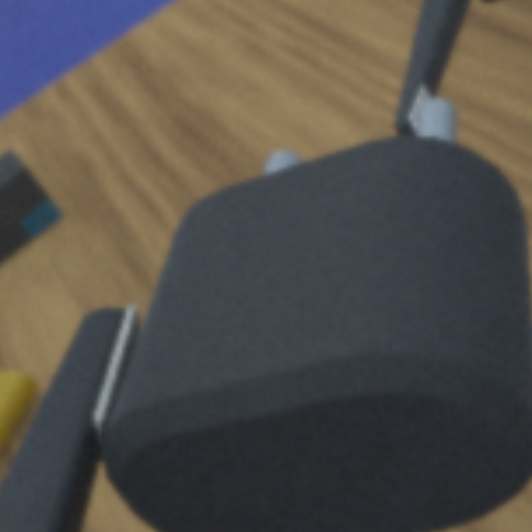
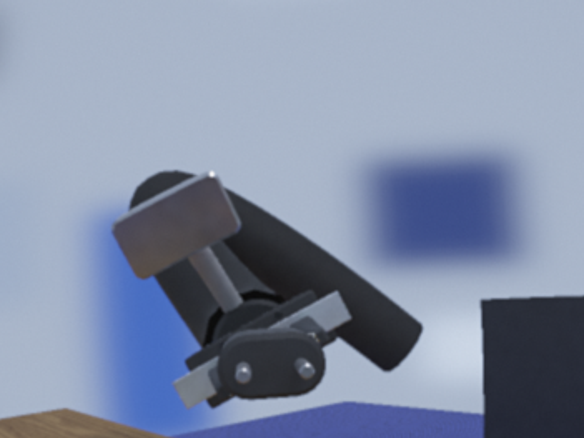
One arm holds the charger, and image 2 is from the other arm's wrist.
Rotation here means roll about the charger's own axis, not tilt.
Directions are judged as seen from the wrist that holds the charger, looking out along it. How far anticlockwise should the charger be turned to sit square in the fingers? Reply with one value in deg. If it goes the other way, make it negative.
-25
